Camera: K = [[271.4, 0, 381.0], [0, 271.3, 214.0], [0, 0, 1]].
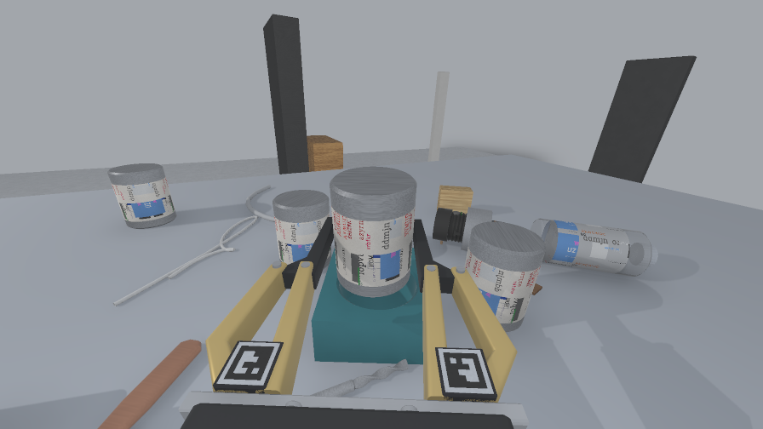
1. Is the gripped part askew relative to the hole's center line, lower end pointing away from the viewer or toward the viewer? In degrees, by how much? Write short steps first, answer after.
If it were straight, the gripped part would be seen about 54° from end-on
It's seen about 50° from end-on
Its rear end leans 54 - 50 = 4° toward the viewer, so its lower end points away from the viewer
Answer: 4° away
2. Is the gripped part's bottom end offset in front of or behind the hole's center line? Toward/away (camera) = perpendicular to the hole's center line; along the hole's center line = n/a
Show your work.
Lower end at (373, 272), hole at (378, 280)
Gap along the axis ≈ 11.0 mm
Pushed straight in, it lands at (373, 284)
Its miss has a component of 4.5 px toward the viewer
Scale that way ≈ 0.8 px/mm
Offset = 4.5 / 0.8 = 5.6 mm
Answer: in front
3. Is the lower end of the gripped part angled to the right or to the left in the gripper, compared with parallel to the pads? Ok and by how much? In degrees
0°
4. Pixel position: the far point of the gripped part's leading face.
(374, 252)
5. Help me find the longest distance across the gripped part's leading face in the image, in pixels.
67
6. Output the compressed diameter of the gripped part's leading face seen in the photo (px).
44
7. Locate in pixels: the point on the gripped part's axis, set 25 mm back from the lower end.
(373, 245)
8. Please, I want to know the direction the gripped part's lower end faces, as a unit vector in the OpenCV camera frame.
[-0.01, 0.88, 0.47]
